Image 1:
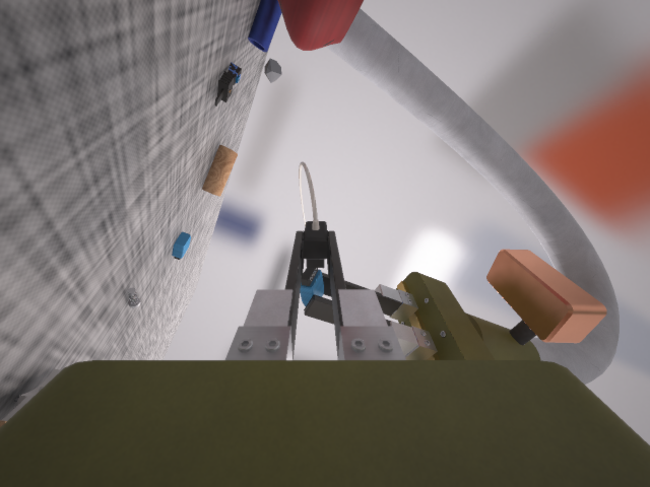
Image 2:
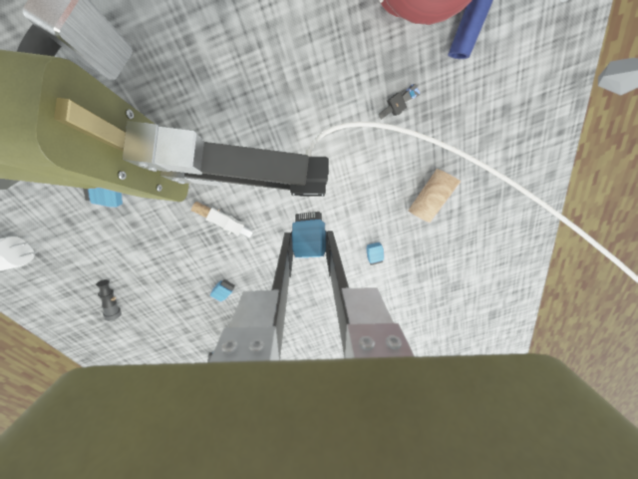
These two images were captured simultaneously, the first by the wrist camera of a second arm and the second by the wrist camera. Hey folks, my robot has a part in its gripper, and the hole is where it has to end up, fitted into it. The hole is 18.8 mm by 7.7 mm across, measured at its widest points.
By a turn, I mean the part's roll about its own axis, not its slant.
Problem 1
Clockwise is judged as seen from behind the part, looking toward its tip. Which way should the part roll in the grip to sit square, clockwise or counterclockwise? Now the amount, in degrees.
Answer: 21° clockwise
